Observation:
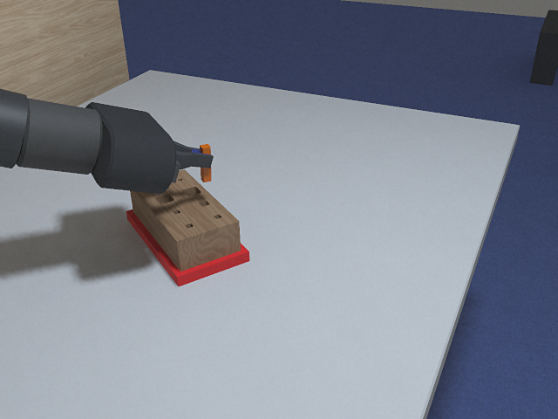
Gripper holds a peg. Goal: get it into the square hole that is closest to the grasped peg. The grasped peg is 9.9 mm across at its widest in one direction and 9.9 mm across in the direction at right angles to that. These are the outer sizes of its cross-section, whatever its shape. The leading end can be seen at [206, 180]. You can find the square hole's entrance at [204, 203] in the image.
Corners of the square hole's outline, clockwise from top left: [198, 202], [206, 200], [210, 204], [202, 206]
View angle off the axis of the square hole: 60°
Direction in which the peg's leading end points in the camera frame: [-0.03, 0.87, 0.49]
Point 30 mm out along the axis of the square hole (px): [202, 180]
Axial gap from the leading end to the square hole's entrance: 29.3 mm
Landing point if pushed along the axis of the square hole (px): [208, 202]
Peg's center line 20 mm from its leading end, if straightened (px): [204, 163]

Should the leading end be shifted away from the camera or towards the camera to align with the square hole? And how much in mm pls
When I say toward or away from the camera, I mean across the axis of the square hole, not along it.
Can't tell exactly from this view: probably between 4.0 mm towards and 6.0 mm away. A closer look or another angle would help.

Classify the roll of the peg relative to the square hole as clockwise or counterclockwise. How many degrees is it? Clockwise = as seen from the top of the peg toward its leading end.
Unclear from this view: probably between 24° clockwise and 28° counterclockwise. A closer look or another angle would help.

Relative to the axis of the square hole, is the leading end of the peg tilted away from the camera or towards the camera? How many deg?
2° towards

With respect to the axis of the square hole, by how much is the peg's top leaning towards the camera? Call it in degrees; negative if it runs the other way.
-2

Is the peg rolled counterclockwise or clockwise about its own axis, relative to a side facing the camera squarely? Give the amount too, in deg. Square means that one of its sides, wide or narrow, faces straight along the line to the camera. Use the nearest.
Hard to tell from this view: somewhere between 6° counterclockwise and 58° counterclockwise. A closer look or another angle would help.

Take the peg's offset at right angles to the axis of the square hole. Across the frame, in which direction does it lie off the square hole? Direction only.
right

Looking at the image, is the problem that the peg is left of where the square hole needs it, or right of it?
It's right of it.

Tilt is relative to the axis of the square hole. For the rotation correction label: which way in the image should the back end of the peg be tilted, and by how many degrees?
Left, 3°

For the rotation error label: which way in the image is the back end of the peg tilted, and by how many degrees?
Right, 3°
